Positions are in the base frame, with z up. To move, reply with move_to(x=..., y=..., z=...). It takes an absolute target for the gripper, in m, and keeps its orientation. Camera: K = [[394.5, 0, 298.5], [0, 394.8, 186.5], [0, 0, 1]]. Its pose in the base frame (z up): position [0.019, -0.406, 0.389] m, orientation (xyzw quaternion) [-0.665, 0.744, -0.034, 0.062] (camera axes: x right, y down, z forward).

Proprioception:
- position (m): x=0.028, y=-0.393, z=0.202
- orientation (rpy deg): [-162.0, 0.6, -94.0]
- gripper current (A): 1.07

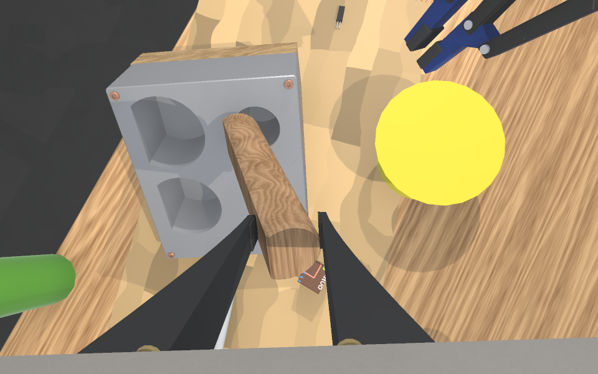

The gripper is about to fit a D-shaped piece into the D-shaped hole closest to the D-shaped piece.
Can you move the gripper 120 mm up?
move_to(x=0.028, y=-0.393, z=0.322)

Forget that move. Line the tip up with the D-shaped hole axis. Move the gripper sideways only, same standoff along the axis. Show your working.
Now at x=0.028, y=-0.393, z=0.202
Move by x=-0.001, y=-0.012, z=0.000
x: 0.028 - 0.001 = 0.027
y: -0.393 - 0.012 = -0.405
z: 0.202 + 0.000 = 0.202
Answer: move_to(x=0.027, y=-0.405, z=0.202)
